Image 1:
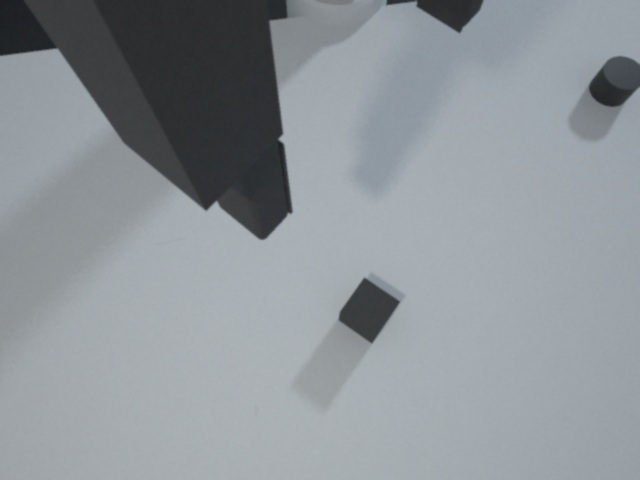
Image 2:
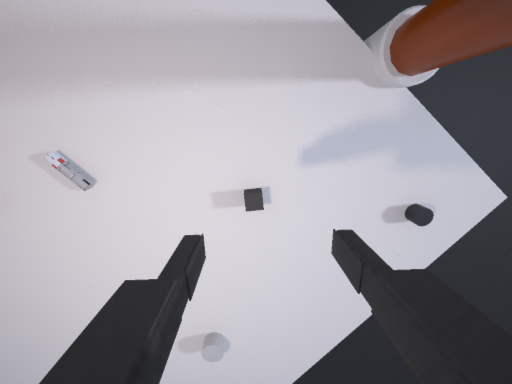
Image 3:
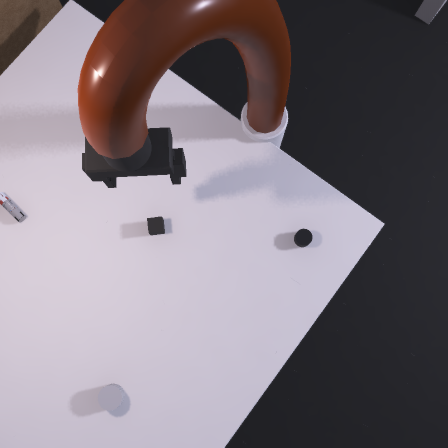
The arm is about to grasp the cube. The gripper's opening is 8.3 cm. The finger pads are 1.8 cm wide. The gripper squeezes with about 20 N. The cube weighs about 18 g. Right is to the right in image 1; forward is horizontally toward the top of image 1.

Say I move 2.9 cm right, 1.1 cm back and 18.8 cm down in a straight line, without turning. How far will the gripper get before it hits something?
All the way
